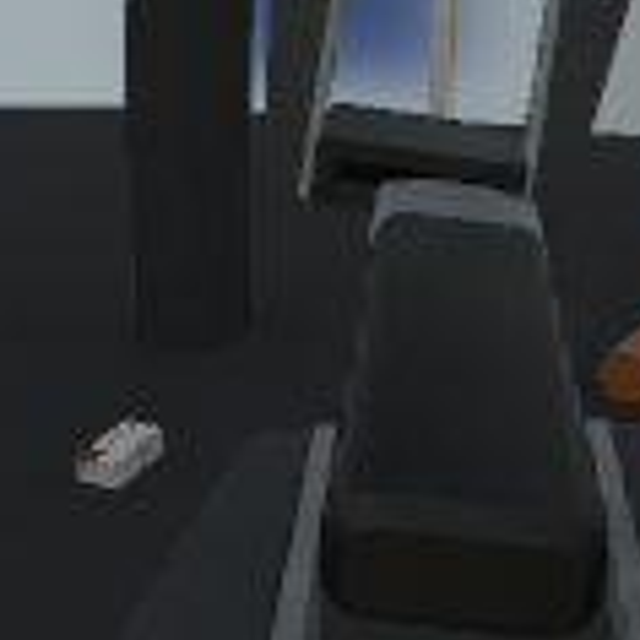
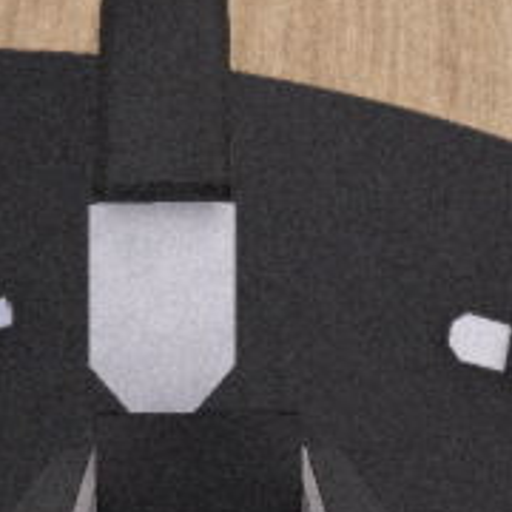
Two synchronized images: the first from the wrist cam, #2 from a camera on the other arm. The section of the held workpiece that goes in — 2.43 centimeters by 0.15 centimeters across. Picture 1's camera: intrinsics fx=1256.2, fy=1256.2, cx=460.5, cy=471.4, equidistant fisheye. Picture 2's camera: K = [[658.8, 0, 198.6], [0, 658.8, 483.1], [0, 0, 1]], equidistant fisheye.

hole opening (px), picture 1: (417, 184)
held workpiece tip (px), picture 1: (456, 184)
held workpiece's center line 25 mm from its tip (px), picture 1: (457, 232)
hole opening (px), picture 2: (199, 412)
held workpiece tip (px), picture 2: (162, 412)
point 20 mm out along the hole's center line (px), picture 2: (199, 294)
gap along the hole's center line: 0 mm
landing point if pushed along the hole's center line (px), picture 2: (162, 413)
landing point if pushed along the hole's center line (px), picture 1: (456, 184)

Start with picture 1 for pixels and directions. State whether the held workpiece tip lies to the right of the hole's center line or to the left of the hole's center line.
right

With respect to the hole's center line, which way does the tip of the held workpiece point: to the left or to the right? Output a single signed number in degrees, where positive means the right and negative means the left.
0

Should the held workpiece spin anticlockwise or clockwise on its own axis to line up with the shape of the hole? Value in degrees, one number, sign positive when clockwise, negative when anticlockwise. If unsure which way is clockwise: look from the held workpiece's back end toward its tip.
1

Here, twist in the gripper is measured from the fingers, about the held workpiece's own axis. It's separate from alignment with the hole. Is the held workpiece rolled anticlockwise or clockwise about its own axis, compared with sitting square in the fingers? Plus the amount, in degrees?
9° clockwise
